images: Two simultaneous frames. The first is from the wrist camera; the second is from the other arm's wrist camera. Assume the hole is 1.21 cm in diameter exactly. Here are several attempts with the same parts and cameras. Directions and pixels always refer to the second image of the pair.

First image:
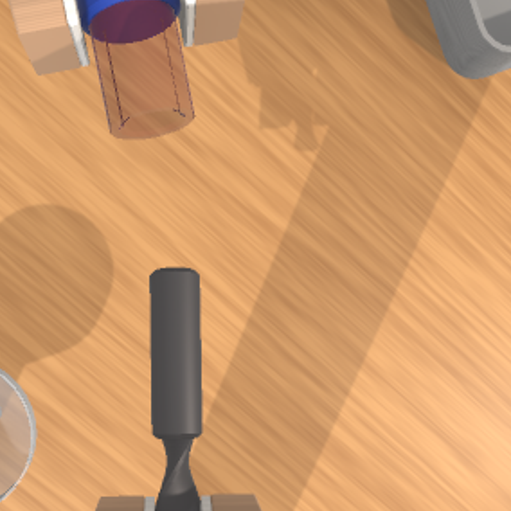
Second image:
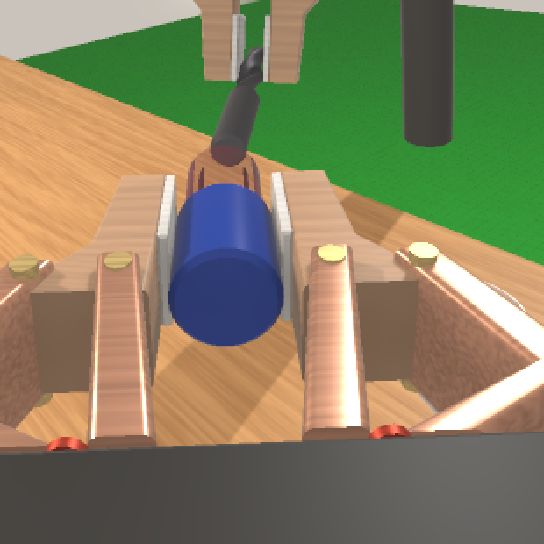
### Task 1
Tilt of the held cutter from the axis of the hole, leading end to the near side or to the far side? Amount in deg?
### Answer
4° to the far side
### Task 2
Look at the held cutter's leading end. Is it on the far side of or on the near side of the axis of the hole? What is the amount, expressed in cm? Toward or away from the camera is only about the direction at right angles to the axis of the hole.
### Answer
0.70 cm to the far side
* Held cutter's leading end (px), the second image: (227, 152)
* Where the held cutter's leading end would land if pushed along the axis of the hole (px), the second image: (229, 203)

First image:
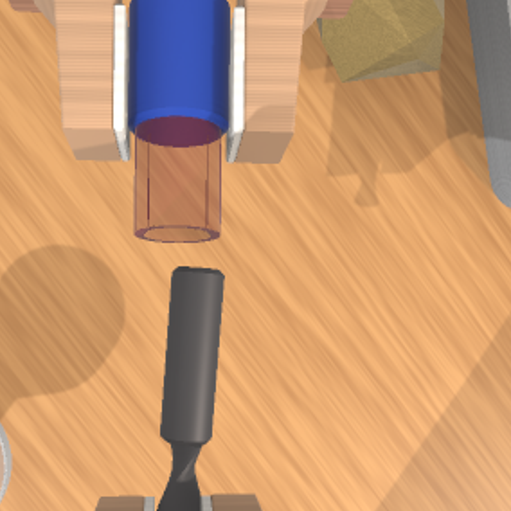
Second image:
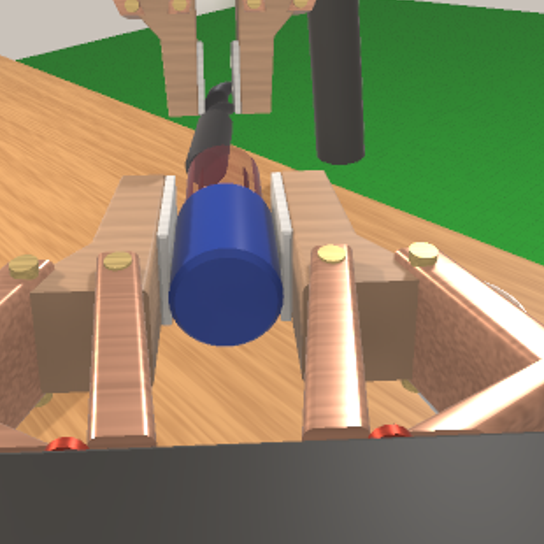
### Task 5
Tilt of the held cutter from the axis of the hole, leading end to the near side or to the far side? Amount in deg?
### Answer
6° to the near side
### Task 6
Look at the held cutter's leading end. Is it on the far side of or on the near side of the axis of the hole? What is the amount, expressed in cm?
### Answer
0.05 cm to the far side
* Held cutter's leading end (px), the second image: (205, 167)
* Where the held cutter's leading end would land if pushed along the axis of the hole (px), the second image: (205, 180)

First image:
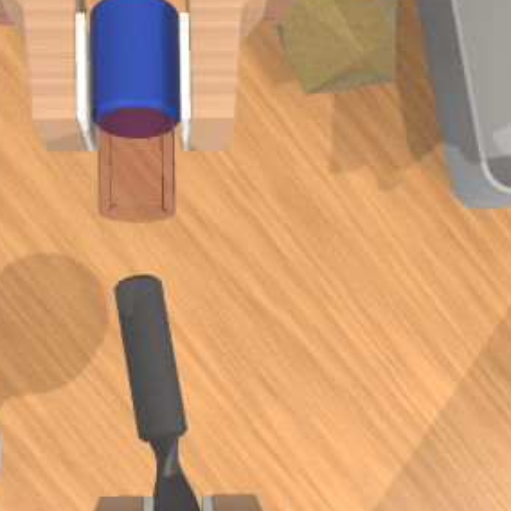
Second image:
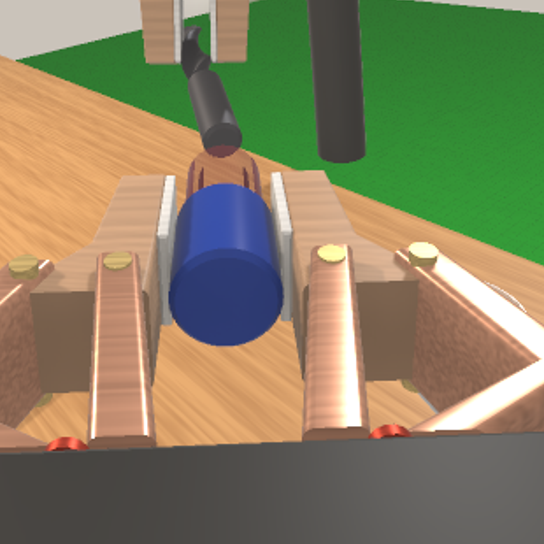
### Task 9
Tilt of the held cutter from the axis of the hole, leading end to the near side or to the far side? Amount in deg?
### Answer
7° to the far side
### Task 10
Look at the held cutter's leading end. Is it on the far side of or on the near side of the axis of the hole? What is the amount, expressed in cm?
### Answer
0.21 cm to the near side
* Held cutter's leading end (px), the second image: (223, 142)
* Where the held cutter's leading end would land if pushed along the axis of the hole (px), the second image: (223, 170)

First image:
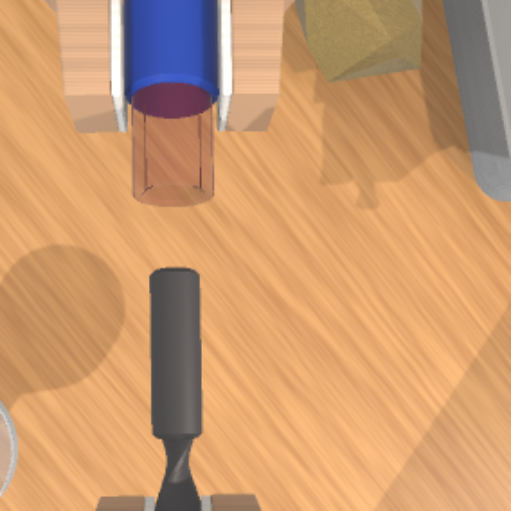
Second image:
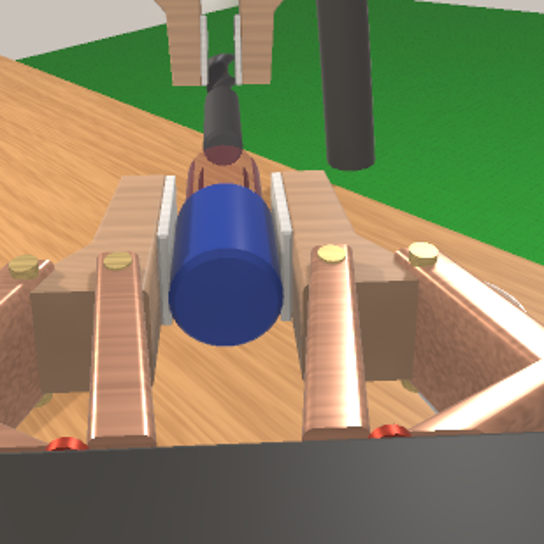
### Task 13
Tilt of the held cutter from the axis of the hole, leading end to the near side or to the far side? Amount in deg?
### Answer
0°
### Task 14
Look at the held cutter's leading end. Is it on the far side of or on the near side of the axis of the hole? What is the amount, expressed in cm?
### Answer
0.00 cm
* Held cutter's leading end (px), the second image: (222, 149)
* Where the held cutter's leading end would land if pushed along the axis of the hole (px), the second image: (223, 178)
